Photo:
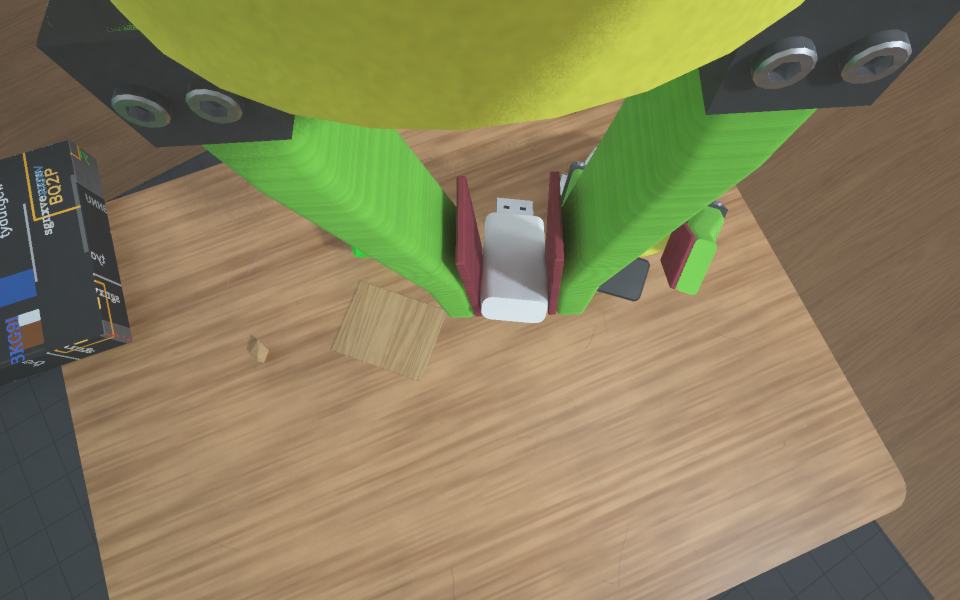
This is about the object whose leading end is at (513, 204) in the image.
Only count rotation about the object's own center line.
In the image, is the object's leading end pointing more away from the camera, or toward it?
Away
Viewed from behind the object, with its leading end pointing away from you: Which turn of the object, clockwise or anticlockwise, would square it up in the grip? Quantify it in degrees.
9 deg anticlockwise
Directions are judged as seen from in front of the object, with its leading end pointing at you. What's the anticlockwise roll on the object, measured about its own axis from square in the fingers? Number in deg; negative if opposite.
9
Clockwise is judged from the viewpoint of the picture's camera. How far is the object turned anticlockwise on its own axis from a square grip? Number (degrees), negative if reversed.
-9
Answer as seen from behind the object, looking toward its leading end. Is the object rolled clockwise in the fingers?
Yes
